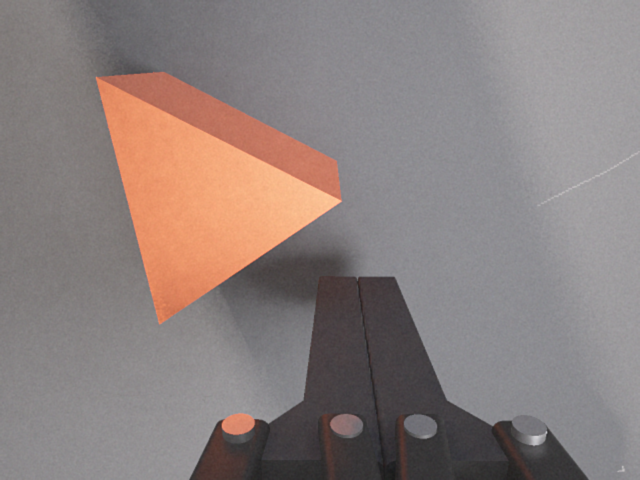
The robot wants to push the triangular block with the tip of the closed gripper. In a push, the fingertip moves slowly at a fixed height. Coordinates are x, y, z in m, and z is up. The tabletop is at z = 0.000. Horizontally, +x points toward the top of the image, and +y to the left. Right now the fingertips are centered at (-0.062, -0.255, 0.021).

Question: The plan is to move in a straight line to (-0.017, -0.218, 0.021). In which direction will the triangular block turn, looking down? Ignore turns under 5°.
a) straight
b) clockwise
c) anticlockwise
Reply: c

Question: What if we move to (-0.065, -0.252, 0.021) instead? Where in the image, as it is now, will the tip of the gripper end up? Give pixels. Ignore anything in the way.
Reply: (342, 322)

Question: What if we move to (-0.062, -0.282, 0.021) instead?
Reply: (462, 313)

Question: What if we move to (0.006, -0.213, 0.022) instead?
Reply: (167, 30)

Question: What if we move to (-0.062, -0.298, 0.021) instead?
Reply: (524, 313)
